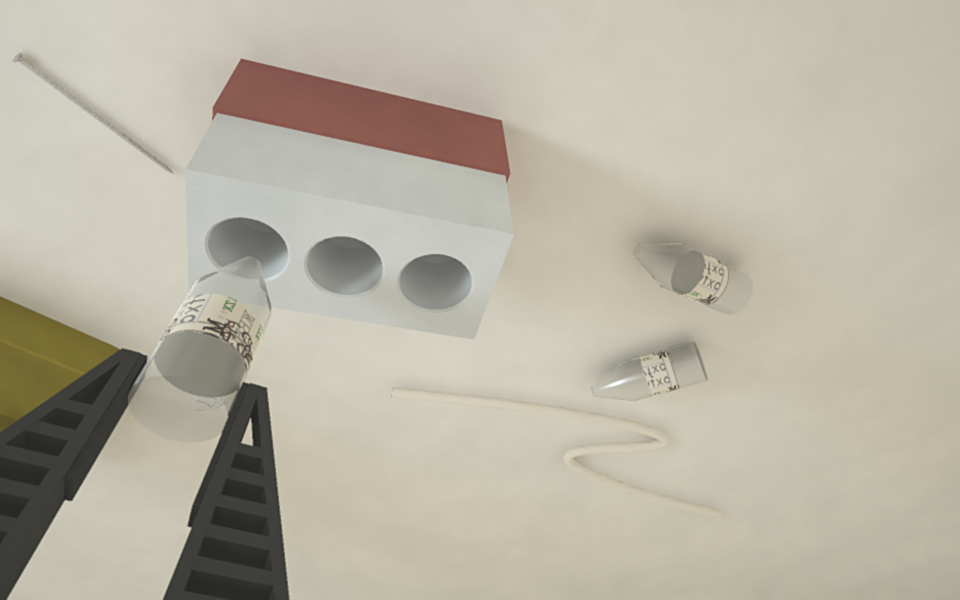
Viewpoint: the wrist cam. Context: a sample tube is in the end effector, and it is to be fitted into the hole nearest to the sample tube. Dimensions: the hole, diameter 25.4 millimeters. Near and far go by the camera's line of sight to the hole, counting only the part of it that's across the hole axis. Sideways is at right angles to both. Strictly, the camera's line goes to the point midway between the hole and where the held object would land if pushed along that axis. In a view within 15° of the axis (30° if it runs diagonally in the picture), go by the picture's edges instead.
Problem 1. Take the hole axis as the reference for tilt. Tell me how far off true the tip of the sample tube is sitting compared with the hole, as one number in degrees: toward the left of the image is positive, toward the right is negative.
-4°
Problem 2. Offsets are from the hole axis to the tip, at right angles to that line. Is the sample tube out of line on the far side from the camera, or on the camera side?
On the camera side, 3.4 mm.
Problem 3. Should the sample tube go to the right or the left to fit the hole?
It should go to the left.
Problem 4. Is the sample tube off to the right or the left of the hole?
It's off to the right.
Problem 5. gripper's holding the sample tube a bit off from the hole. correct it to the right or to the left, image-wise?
to the left
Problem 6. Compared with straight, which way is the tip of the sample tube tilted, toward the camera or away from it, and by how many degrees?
Away from the camera, 3°
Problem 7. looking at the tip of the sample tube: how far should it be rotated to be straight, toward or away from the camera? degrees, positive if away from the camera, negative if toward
-3°
